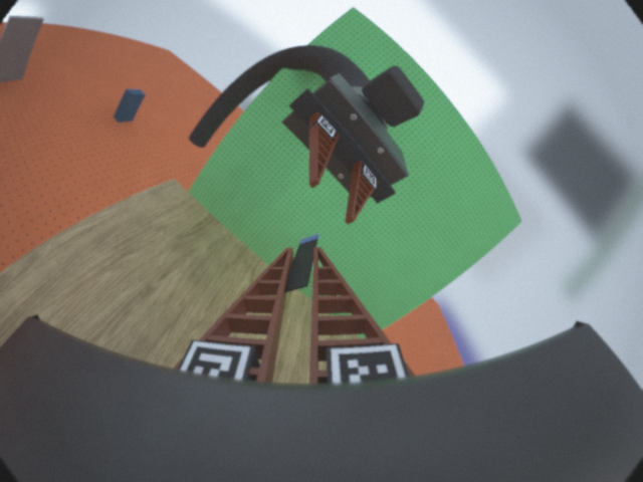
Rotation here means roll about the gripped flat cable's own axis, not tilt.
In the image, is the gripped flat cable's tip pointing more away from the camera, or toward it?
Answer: Away
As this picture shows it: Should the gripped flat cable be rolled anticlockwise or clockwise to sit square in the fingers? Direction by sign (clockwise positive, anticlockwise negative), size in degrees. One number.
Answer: 20
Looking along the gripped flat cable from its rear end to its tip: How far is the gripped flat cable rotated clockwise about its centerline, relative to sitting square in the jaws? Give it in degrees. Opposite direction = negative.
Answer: -20
